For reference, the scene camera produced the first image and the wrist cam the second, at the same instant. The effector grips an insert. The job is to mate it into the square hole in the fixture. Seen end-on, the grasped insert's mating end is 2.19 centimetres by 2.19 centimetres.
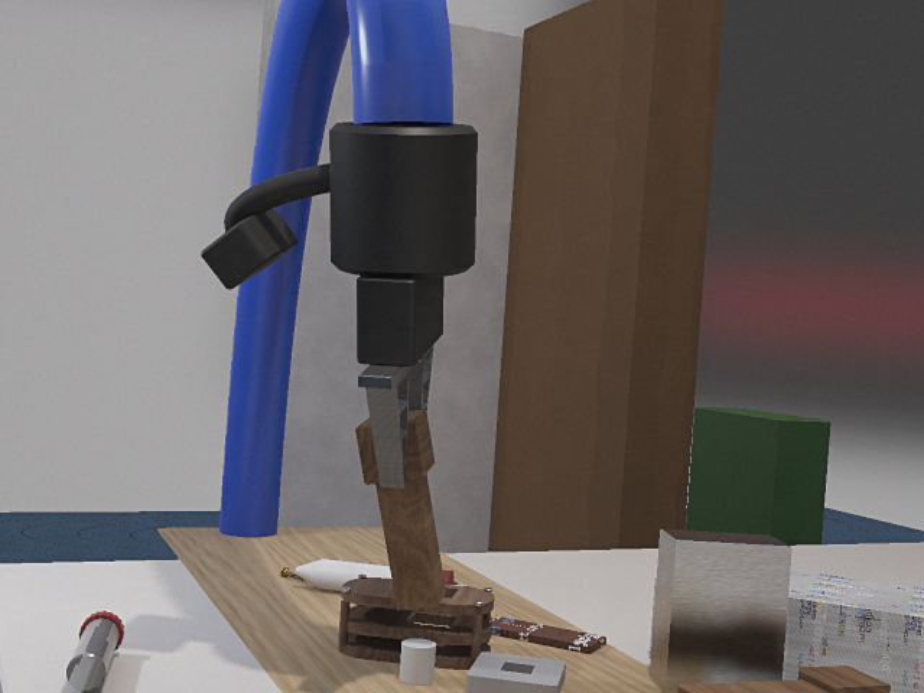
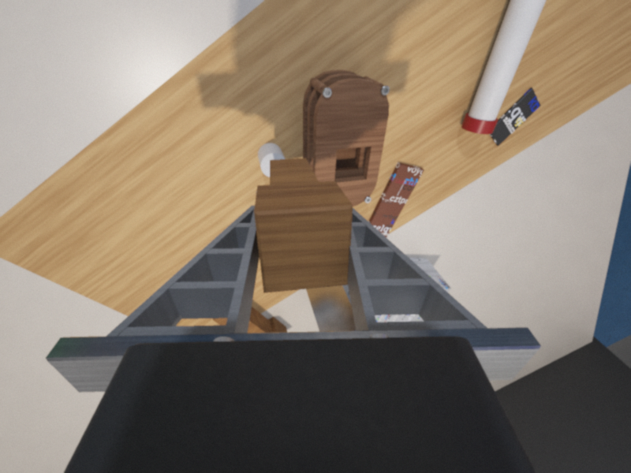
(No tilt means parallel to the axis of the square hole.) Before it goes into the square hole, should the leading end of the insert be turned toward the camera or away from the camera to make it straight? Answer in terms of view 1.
toward

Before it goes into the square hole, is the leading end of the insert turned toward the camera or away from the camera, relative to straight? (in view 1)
away

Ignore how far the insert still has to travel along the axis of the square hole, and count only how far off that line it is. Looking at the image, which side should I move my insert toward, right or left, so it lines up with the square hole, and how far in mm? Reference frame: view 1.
Right, 6.3 mm

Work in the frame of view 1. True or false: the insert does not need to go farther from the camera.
False

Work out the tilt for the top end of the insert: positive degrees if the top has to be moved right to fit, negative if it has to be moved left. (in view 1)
+13°

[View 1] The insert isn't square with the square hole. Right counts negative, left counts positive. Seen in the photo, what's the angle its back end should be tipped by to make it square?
-13°
